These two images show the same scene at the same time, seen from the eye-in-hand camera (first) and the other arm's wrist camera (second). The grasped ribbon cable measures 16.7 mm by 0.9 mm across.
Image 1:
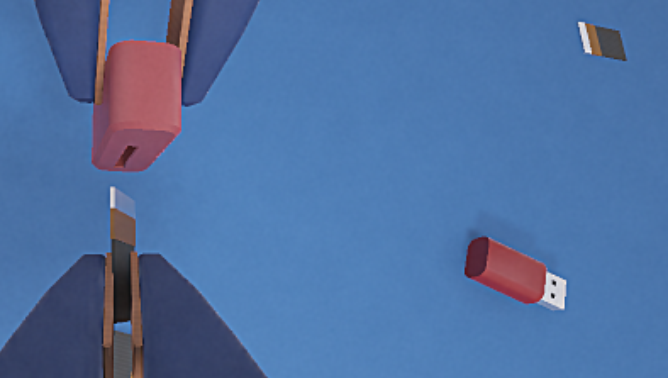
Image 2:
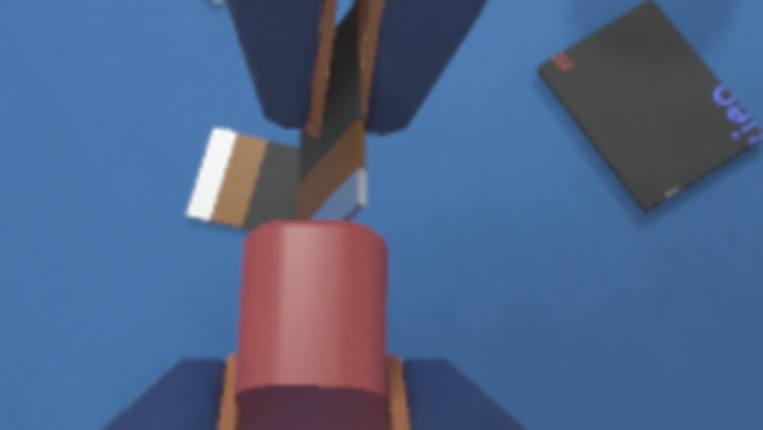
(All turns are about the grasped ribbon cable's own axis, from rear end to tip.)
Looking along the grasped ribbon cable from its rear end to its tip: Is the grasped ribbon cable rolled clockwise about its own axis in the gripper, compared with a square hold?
No

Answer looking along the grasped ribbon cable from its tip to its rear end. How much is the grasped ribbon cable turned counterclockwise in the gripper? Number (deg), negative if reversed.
-15

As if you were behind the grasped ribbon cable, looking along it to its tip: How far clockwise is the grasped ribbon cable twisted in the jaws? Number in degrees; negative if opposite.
-15
